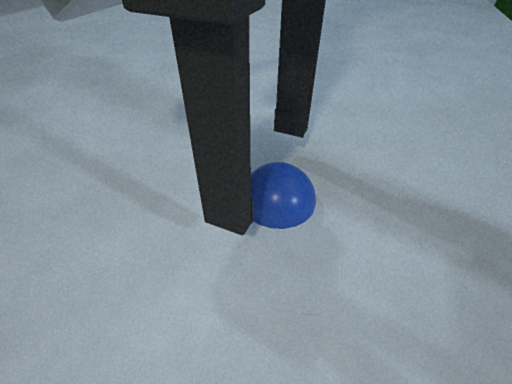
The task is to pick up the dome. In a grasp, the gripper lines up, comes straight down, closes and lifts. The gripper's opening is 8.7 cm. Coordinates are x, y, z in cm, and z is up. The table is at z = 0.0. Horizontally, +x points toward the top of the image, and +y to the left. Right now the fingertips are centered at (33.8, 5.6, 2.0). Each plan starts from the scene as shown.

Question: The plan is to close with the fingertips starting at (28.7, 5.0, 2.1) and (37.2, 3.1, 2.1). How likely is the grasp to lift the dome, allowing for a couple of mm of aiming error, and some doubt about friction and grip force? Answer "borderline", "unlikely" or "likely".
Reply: unlikely

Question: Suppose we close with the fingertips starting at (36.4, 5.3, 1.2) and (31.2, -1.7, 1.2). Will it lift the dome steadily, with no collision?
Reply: No.
